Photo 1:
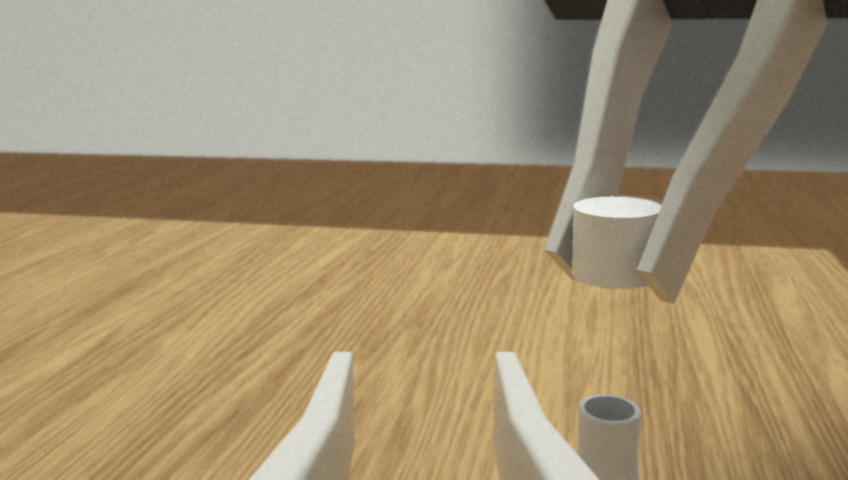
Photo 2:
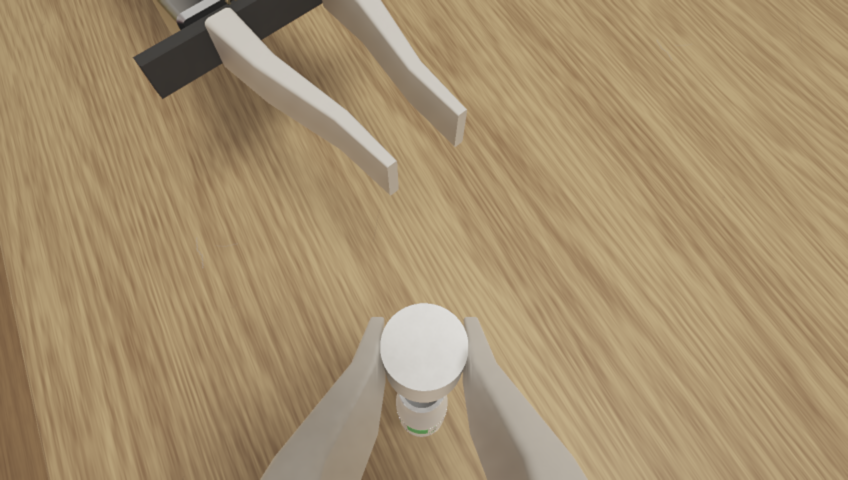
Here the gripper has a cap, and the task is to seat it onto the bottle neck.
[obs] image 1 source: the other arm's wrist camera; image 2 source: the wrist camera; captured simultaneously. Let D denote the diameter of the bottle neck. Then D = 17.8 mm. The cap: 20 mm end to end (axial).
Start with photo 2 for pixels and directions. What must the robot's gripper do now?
It's lined up and straight, so slide it straight on.
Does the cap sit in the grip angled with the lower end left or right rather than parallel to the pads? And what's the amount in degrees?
0.6 degrees left
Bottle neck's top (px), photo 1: (609, 408)
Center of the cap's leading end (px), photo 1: (614, 274)
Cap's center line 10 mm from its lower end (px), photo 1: (616, 240)
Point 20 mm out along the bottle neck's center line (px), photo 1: (612, 345)
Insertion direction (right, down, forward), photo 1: [0.02, 0.96, 0.28]
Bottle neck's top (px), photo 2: (421, 387)
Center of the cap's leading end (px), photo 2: (423, 362)
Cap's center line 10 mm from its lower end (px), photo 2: (424, 354)
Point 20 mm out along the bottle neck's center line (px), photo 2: (422, 377)
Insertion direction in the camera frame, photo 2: [-0.01, 0.43, 0.90]
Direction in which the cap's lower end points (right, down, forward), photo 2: [-0.01, 0.43, 0.90]
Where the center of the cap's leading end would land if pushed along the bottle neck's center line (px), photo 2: (423, 386)
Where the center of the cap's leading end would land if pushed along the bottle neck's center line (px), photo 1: (607, 408)
